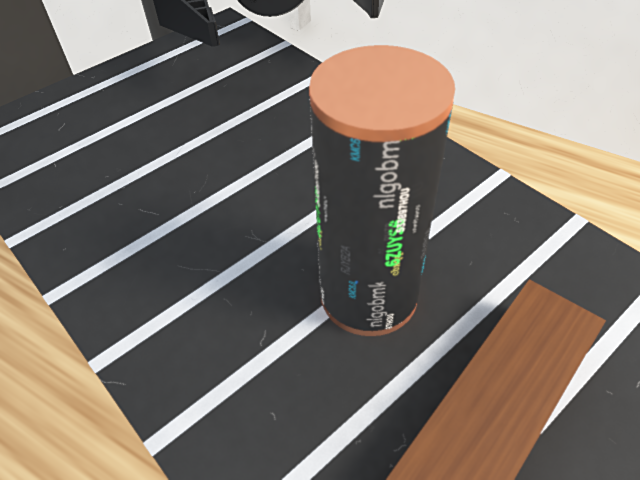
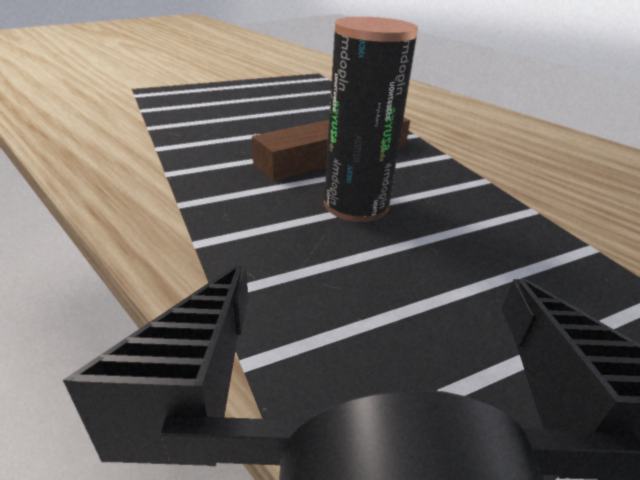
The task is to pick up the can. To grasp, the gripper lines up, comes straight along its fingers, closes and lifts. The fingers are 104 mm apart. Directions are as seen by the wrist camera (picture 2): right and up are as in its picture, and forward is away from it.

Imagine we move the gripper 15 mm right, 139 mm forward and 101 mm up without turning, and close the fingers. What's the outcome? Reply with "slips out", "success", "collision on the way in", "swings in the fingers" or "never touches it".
success

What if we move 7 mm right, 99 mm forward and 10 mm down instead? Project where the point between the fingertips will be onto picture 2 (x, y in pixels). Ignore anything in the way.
[368, 287]

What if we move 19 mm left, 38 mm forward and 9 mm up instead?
[329, 261]

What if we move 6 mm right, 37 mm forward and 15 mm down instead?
[379, 311]

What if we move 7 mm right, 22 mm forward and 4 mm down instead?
[387, 291]
